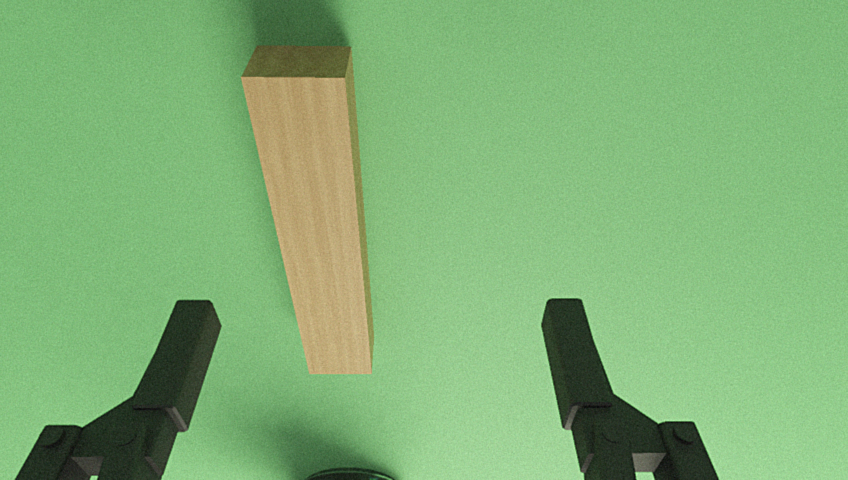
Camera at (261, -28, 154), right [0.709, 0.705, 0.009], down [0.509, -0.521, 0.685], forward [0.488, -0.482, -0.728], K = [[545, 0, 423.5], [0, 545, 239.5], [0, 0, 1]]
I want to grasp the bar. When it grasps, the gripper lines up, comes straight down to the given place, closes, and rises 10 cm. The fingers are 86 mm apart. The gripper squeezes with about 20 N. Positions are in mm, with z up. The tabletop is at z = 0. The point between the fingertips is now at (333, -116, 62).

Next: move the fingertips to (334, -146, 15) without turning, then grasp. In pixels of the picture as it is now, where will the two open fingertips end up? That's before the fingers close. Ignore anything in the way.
(209, 247) and (452, 246)

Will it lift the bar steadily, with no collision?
Yes.

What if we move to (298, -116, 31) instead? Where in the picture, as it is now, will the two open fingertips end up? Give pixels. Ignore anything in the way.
(134, 166) and (447, 166)

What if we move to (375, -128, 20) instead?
(331, 286) and (564, 285)
